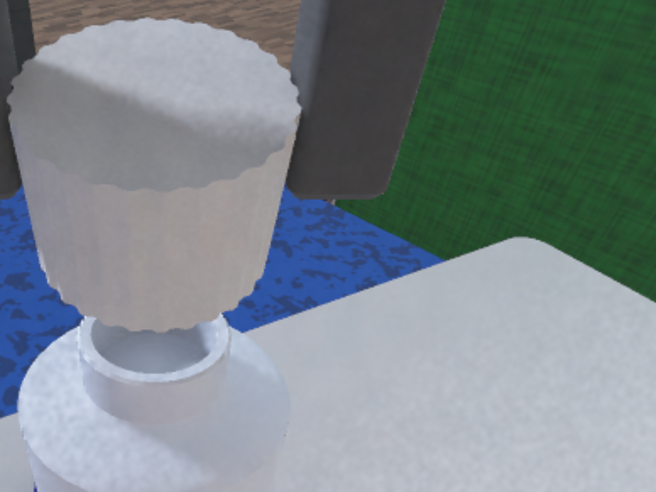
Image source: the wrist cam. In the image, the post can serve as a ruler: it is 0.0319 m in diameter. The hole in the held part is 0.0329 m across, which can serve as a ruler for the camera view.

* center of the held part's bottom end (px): [153, 244]
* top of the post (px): [154, 331]
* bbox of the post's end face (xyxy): [80, 288, 228, 381]
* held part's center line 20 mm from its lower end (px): [154, 124]
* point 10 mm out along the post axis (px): [154, 288]
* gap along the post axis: 23.7 mm
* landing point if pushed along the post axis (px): [153, 356]
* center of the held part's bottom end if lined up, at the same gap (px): [154, 220]

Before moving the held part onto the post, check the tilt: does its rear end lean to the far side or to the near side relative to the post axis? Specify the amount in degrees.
near side, 12°

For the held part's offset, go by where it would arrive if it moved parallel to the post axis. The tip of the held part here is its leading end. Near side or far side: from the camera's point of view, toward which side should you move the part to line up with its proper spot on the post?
Far side

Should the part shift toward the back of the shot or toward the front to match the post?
Toward the back
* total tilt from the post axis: 12°
